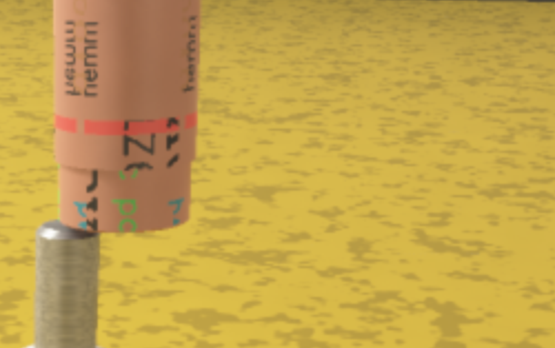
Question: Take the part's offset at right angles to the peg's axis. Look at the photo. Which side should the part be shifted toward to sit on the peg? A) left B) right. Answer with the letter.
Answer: A
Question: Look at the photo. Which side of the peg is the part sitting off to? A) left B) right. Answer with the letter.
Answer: B
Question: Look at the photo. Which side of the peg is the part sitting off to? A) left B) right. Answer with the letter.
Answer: B
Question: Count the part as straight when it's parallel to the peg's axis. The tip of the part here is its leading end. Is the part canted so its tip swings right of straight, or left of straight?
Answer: Right
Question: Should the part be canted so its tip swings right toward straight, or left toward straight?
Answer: Left
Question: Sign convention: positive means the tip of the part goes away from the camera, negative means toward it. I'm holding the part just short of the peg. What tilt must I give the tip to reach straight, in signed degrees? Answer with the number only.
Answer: 2
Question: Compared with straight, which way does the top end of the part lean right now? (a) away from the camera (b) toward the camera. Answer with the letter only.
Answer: a
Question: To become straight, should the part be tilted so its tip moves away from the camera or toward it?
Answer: It should be tilted so its tip moves away from the camera.
